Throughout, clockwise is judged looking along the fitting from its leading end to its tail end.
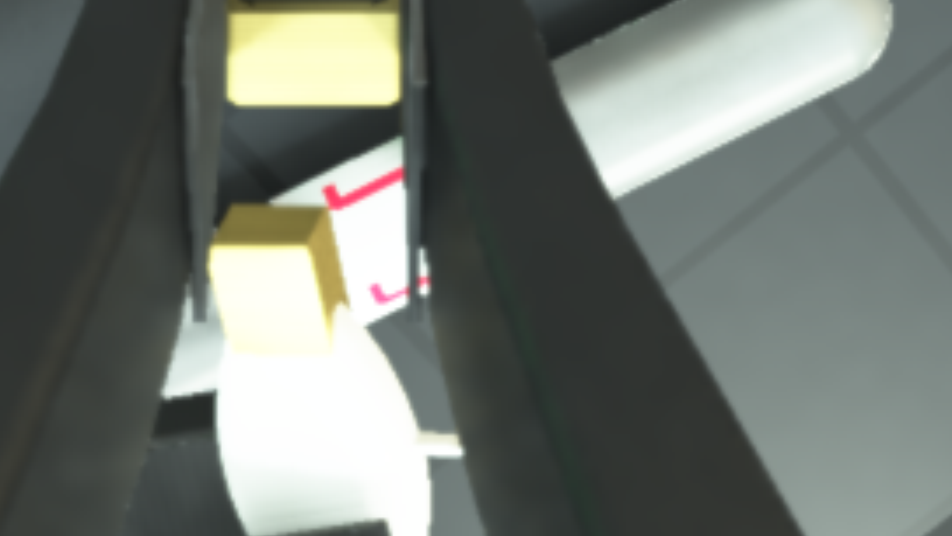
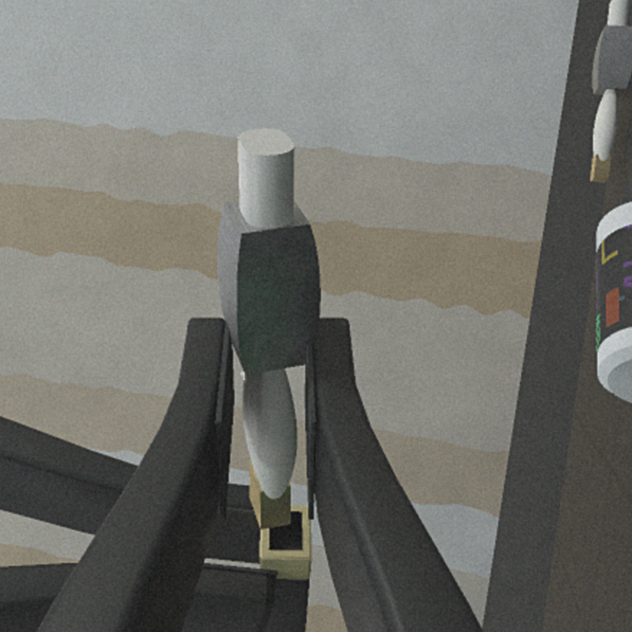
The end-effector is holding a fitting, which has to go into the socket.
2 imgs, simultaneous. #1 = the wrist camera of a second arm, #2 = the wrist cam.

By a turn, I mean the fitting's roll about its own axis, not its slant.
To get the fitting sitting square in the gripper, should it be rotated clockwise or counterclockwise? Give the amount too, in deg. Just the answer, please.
Counterclockwise, 16°
